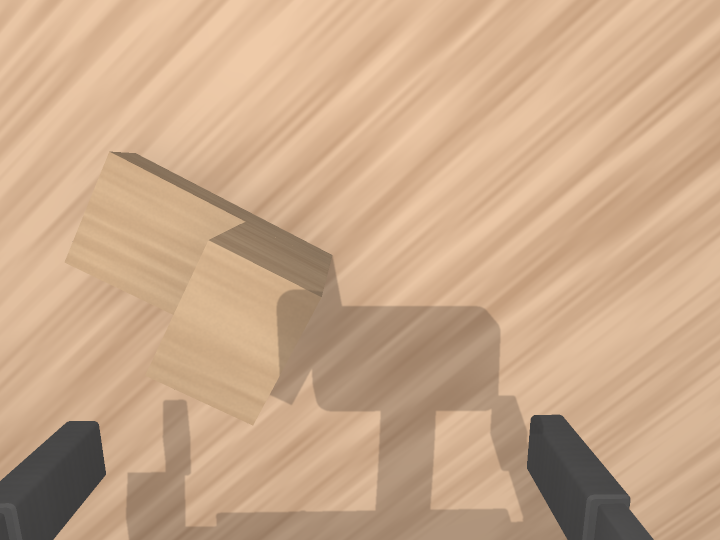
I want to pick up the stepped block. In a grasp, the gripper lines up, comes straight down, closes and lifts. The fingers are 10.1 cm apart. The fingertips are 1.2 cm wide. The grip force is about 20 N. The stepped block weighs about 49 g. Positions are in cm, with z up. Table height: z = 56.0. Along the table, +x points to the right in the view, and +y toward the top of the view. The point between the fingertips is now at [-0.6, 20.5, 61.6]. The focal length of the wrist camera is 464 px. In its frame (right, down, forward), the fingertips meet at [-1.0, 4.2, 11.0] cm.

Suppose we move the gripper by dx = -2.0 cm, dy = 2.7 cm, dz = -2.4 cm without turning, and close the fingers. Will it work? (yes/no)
yes

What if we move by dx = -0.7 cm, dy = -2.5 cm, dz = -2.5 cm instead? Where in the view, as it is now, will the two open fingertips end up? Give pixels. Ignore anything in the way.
[135, 472] and [470, 468]
